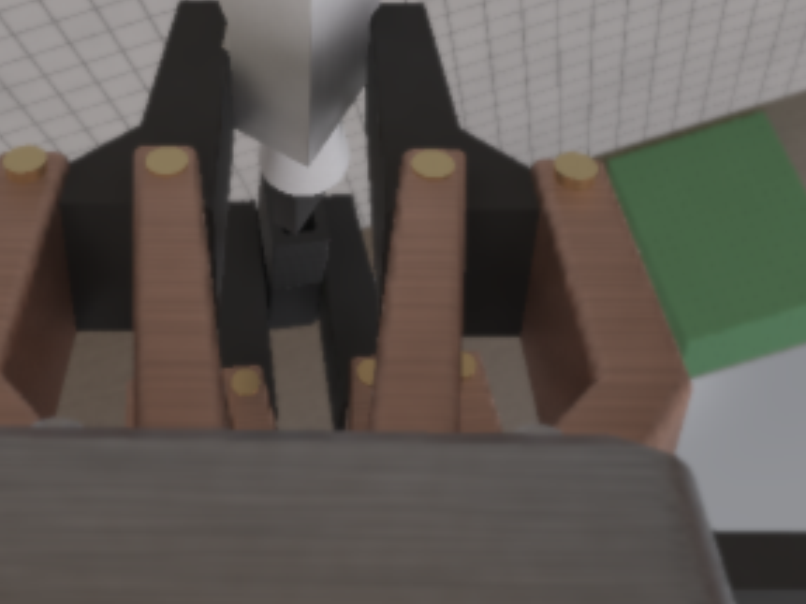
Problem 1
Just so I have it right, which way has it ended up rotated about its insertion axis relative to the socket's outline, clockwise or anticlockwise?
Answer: Clockwise
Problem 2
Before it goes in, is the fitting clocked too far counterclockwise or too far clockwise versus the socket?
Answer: clockwise
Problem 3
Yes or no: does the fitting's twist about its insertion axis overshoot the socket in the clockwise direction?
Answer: Yes
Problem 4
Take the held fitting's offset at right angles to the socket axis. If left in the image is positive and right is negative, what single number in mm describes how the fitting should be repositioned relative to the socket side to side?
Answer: +1.4 mm
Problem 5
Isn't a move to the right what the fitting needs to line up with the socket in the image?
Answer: No
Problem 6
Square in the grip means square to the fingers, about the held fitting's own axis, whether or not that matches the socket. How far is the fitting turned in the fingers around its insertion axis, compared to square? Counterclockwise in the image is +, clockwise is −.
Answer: -30.6°
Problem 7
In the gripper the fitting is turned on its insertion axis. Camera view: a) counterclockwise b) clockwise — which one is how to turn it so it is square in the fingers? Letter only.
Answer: a
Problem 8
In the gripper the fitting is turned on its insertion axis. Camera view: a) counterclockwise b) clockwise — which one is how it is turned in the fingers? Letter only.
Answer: b
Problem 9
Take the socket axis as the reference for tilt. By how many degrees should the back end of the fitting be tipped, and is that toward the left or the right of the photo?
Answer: 2.7°, toward the right.
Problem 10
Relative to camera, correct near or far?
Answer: Far
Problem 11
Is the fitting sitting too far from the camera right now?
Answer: No
